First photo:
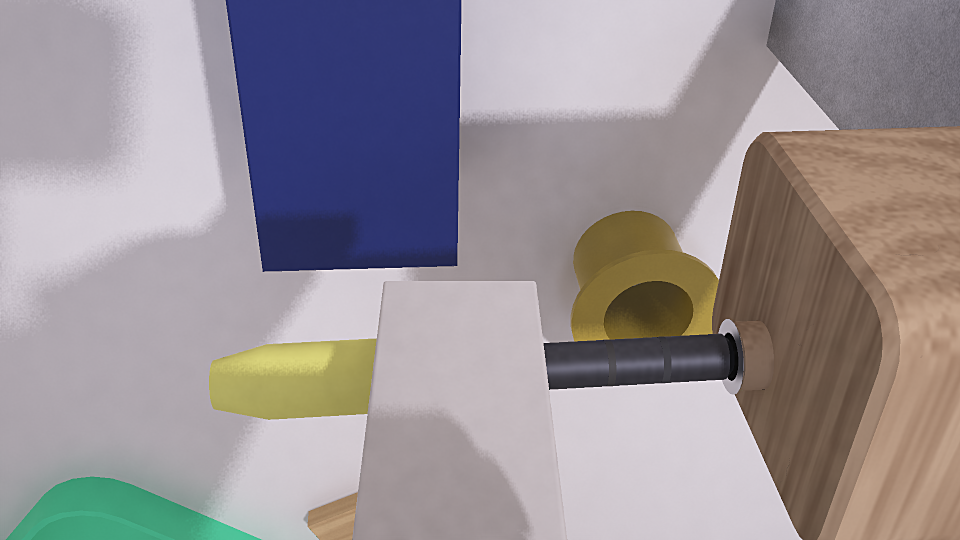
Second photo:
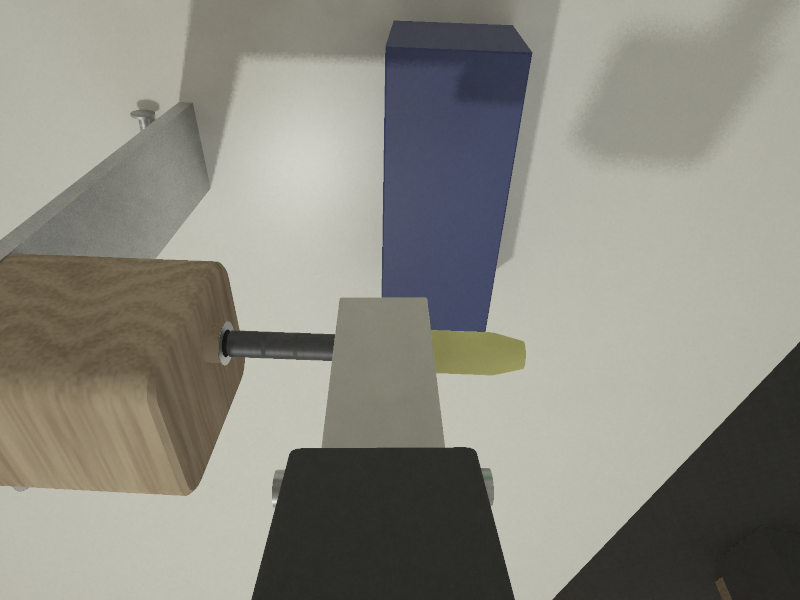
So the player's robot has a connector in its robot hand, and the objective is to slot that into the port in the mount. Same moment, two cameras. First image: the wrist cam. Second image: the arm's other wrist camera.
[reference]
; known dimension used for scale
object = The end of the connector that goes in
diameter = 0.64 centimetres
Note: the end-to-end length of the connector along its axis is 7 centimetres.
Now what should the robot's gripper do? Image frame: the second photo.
It's lined up and straight, so slide it straight in.
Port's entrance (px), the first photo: (730, 356)
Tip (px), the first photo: (728, 356)
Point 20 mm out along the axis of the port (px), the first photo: (587, 363)
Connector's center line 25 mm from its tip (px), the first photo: (549, 366)
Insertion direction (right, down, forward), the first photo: [1.00, -0.04, 0.08]
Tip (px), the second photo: (227, 343)
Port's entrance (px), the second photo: (226, 343)
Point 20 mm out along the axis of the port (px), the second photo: (310, 347)
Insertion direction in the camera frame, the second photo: [-1.00, -0.04, 0.04]
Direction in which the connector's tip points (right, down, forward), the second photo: [-1.00, -0.03, 0.04]
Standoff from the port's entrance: 0 mm
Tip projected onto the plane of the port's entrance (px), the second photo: (226, 343)
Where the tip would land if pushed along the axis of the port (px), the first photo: (730, 356)

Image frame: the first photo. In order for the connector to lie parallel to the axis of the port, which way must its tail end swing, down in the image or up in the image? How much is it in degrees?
0.3° up
